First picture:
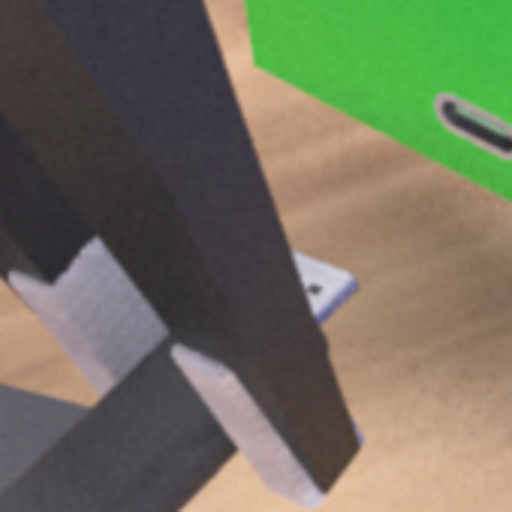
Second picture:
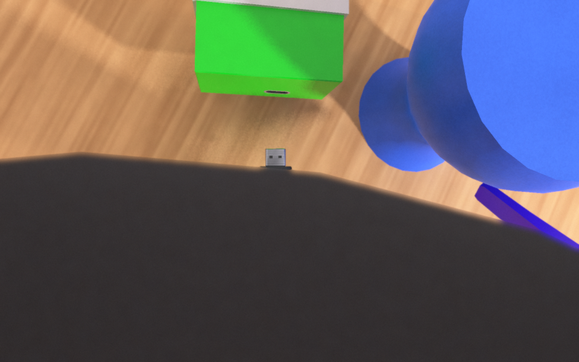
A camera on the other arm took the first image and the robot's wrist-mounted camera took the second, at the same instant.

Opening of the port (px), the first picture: [477, 126]
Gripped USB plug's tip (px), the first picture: [325, 270]
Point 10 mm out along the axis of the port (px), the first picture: [412, 184]
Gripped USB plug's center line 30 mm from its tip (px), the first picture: [97, 495]
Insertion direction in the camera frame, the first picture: [0.60, -0.62, 0.50]
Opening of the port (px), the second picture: [277, 92]
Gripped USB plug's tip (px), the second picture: [275, 148]
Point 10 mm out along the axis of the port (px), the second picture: [276, 117]
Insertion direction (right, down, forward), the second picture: [0.02, -1.00, 0.02]
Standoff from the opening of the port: 23 mm
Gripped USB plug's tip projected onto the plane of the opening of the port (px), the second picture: [276, 92]
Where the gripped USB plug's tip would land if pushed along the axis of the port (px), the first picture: [478, 134]
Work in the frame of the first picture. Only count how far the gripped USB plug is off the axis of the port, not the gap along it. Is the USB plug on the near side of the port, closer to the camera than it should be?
No
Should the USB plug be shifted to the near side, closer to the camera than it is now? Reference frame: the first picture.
Yes
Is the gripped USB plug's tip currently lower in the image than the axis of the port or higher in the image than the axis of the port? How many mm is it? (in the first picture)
Lower, 1 mm
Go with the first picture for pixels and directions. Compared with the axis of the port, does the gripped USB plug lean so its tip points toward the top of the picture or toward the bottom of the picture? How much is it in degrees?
Up, 3°
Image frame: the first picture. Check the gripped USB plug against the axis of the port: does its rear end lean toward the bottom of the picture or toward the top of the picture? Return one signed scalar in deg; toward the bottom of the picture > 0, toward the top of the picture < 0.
+3
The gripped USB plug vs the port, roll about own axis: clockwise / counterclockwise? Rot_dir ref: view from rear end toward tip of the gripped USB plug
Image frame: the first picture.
Counterclockwise
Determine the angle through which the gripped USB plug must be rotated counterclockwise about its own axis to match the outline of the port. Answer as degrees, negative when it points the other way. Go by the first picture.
-10
